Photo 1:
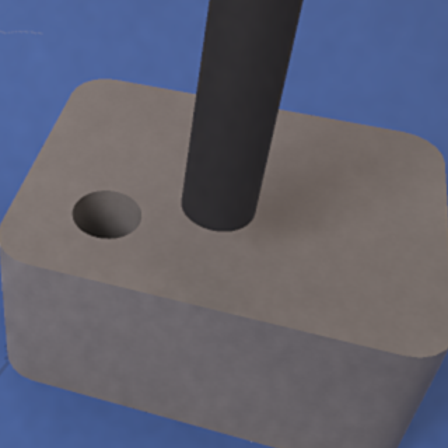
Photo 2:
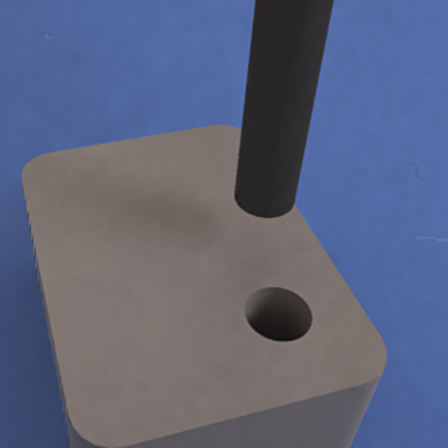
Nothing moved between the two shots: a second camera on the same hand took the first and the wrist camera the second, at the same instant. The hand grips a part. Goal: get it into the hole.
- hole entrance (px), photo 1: (106, 214)
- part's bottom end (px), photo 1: (218, 205)
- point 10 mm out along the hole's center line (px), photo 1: (109, 167)
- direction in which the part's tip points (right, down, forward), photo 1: [-0.01, 0.76, 0.65]
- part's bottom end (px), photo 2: (264, 196)
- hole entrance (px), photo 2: (278, 313)
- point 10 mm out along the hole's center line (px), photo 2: (286, 274)
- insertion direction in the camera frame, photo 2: [0.00, 0.76, 0.66]
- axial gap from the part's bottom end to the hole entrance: 10.2 mm
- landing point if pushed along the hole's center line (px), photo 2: (257, 236)
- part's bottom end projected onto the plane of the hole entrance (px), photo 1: (209, 254)
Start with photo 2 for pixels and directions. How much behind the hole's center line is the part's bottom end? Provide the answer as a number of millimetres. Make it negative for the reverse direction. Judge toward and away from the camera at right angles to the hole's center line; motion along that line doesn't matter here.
16.8
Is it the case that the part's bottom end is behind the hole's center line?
yes
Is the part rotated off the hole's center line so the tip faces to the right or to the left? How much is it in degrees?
right, 0.8°
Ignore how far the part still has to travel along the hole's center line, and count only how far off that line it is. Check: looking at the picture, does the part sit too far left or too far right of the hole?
Too far left
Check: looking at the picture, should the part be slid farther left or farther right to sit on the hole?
Farther right
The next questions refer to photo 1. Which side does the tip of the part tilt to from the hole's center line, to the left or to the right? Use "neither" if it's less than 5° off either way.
neither
